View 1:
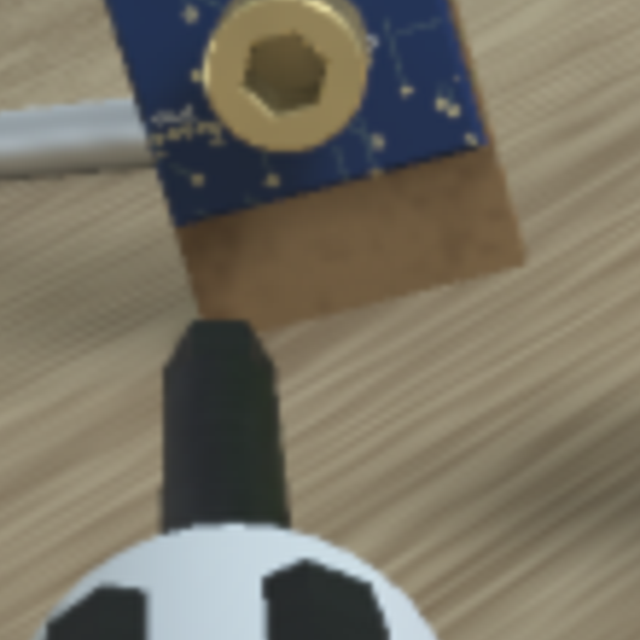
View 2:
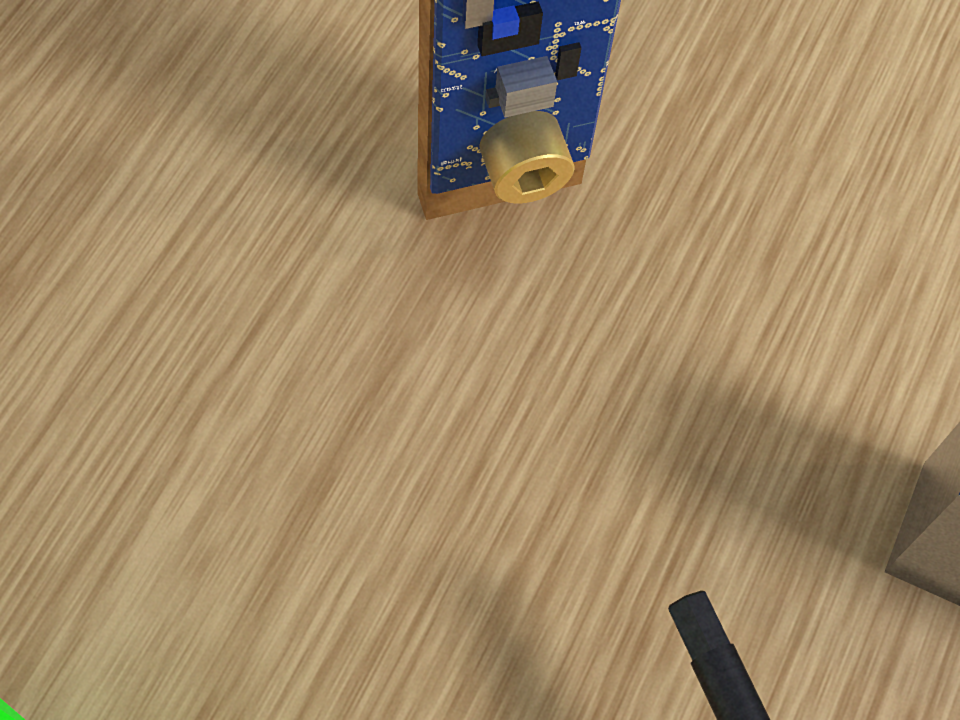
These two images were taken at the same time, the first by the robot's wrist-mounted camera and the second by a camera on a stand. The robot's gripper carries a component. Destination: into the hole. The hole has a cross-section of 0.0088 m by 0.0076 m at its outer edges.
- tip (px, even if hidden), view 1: (219, 364)
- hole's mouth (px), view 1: (284, 74)
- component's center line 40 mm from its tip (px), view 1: (227, 562)
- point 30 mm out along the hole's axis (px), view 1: (263, 151)
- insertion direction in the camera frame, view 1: [0.10, -0.24, 0.97]
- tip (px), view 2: (686, 599)
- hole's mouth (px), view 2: (535, 180)
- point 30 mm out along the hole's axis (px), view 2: (584, 316)
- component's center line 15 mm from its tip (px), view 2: (725, 681)
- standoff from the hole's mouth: 84.8 mm
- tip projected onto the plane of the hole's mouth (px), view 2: (535, 185)
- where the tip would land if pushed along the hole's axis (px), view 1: (289, 88)

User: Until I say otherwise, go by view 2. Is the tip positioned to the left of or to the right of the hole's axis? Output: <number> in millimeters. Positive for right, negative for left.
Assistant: -0.3

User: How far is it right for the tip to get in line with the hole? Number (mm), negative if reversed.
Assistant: 0.3

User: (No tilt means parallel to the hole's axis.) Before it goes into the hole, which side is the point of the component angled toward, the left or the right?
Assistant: It's angled toward the left.

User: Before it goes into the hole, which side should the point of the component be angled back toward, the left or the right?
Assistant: It should be angled back toward the right.

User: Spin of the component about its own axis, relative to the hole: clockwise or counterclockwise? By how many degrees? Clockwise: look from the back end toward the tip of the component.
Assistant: clockwise, 16 deg

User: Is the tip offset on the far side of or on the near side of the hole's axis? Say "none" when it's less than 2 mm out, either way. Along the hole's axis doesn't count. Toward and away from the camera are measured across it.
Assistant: none
